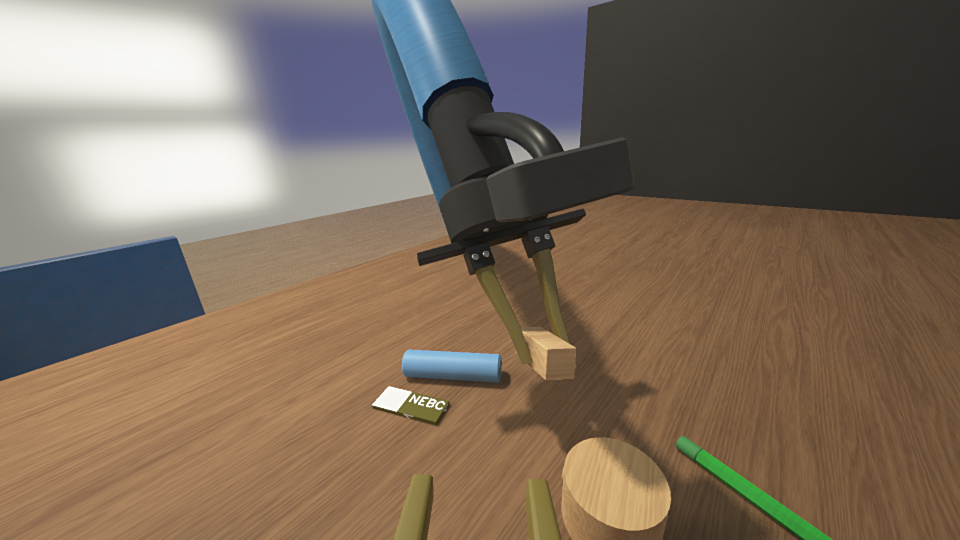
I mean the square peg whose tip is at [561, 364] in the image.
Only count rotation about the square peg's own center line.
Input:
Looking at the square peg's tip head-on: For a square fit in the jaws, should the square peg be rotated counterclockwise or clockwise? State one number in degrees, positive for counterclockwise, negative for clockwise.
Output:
17.1
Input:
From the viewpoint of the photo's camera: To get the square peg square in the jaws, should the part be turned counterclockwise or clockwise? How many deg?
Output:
Counterclockwise, 17.1°
